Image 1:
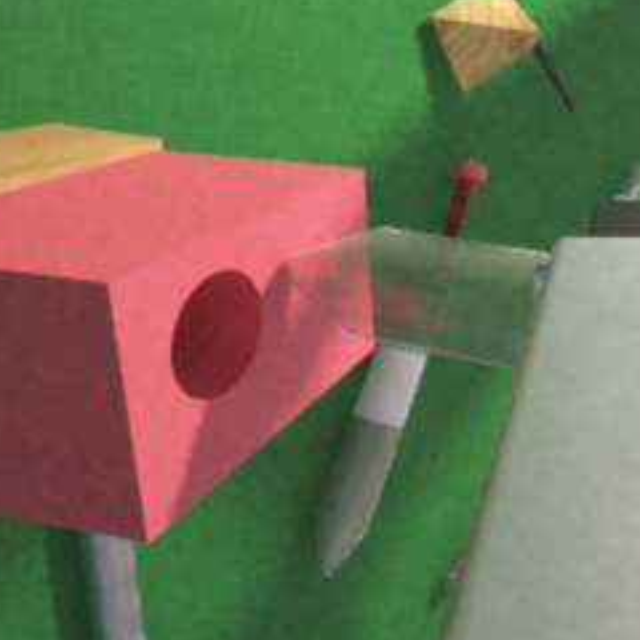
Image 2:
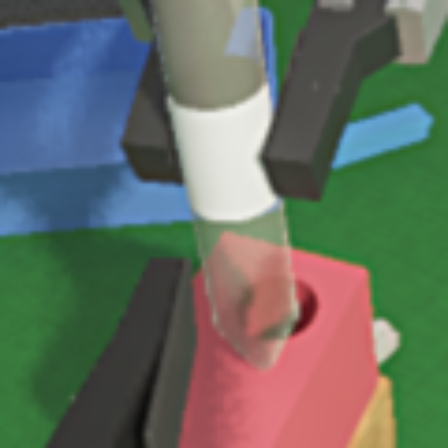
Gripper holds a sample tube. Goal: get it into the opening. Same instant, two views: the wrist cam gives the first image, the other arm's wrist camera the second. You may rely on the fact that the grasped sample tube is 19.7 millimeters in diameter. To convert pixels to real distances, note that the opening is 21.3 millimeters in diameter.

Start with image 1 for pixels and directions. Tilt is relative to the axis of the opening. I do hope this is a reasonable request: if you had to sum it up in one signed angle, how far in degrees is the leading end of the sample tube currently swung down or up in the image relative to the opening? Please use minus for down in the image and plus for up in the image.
+3°

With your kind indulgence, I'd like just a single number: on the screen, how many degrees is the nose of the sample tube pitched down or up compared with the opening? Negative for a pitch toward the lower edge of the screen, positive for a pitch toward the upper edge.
+3°

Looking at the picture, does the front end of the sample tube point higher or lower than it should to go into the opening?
higher

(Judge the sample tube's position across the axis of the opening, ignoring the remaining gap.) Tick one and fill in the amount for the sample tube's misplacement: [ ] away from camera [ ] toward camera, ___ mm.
Away from camera, 13.7 mm

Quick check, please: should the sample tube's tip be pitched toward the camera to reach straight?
Yes

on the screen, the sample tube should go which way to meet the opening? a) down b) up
a

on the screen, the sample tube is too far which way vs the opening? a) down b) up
b

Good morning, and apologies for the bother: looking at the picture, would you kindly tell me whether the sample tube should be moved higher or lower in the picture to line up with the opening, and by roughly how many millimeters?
Lower, by 12.8 mm
